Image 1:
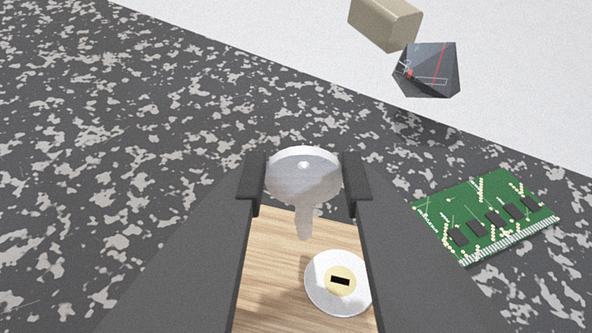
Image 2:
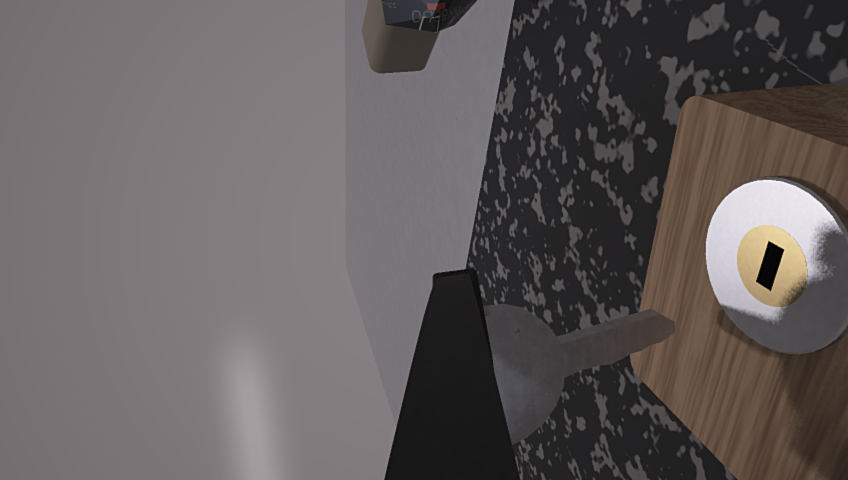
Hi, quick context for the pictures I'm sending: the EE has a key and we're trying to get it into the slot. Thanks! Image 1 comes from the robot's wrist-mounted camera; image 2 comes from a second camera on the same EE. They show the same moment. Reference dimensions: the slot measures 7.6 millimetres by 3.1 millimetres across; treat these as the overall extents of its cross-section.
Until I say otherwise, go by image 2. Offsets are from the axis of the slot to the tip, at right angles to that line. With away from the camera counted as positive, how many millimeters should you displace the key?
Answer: -20 mm

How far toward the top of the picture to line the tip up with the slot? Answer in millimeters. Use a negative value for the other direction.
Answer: 6

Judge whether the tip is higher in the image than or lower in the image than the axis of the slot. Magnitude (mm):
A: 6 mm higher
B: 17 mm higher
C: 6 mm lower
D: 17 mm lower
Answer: C

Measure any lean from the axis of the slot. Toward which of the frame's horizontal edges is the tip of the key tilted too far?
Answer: Toward the top edge

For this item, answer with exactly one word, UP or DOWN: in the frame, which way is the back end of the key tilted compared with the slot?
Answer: DOWN

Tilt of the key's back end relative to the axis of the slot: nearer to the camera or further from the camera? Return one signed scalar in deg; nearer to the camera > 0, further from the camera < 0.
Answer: -3

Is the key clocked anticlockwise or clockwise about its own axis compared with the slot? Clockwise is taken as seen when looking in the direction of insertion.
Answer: Anticlockwise

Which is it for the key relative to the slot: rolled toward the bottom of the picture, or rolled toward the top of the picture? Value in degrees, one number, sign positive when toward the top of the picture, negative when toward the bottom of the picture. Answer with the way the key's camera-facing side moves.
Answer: 11
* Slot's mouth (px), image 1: (340, 280)
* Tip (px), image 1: (302, 237)
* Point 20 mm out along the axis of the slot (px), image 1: (349, 253)
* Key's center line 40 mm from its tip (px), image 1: (303, 168)
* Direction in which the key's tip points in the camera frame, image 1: [0.00, 0.69, 0.72]
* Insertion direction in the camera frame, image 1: [-0.09, 0.67, 0.73]
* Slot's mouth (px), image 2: (769, 266)
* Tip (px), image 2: (670, 324)
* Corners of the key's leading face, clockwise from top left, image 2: (665, 316), (674, 321), (675, 332), (665, 326)
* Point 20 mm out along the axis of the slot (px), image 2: (663, 287)
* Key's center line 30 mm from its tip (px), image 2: (522, 369)
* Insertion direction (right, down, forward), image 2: [0.95, -0.14, 0.28]
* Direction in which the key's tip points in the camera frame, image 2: [0.94, -0.23, 0.24]
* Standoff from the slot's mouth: 6 mm
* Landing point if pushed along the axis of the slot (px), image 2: (696, 318)
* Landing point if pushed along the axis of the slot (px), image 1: (301, 245)
